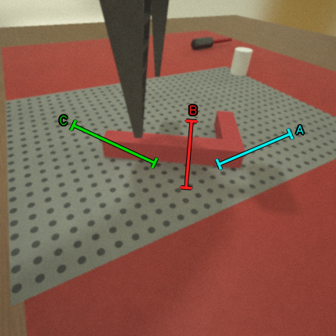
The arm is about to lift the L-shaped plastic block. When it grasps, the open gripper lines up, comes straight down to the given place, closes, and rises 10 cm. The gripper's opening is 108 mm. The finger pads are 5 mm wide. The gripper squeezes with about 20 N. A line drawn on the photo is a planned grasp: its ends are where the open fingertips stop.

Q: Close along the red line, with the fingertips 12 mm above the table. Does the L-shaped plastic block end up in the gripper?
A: Yes.
